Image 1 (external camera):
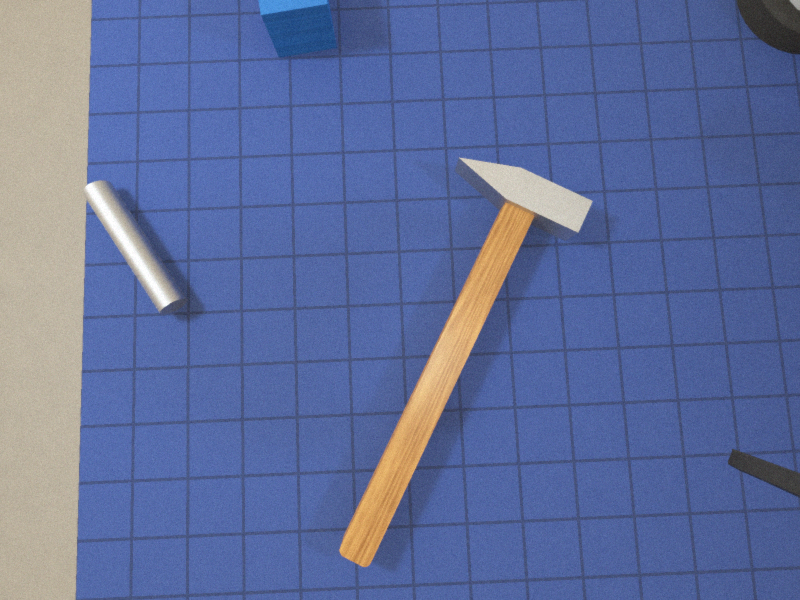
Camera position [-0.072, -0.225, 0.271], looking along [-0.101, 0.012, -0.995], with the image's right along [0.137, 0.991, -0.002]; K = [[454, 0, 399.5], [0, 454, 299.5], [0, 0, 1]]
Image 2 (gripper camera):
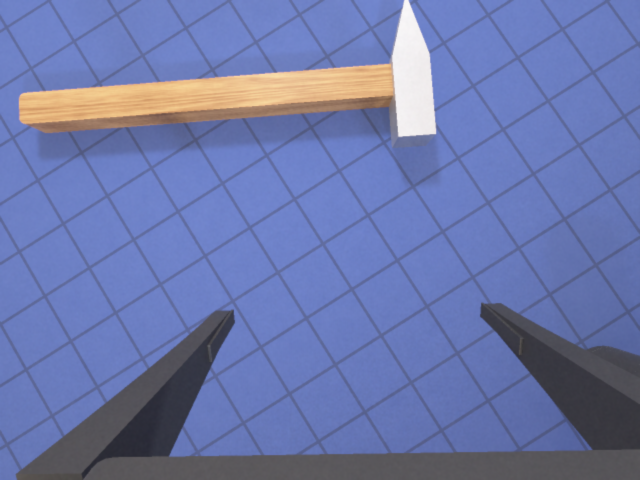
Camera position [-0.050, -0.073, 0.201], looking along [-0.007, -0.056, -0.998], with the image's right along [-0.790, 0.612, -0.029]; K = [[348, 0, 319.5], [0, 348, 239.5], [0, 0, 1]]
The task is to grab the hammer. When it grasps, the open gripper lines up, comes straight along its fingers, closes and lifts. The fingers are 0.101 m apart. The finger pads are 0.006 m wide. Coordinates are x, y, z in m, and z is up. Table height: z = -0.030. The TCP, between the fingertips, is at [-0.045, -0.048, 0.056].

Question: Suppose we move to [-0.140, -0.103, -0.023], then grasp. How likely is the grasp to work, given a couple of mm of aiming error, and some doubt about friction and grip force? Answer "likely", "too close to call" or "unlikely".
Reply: likely
